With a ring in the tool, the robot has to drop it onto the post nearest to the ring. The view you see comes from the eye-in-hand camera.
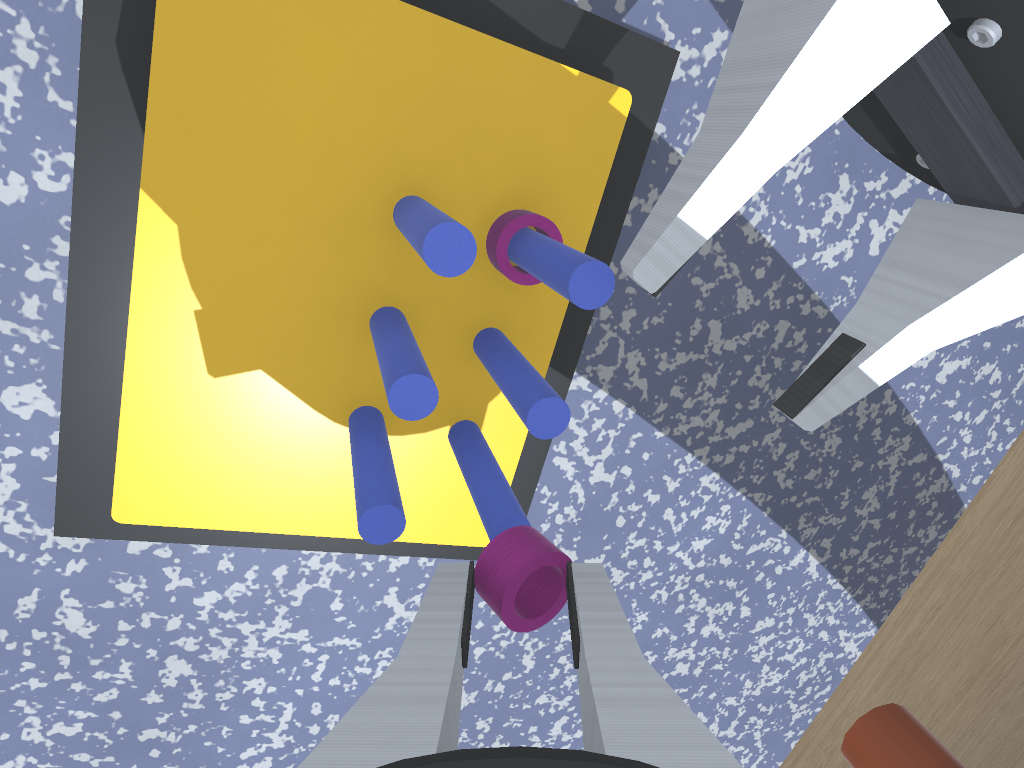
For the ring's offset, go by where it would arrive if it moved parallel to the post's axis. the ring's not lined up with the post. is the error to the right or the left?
to the left
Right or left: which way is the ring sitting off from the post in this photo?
left
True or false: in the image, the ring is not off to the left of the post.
False
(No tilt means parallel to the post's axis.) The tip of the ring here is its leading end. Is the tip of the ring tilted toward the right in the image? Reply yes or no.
no
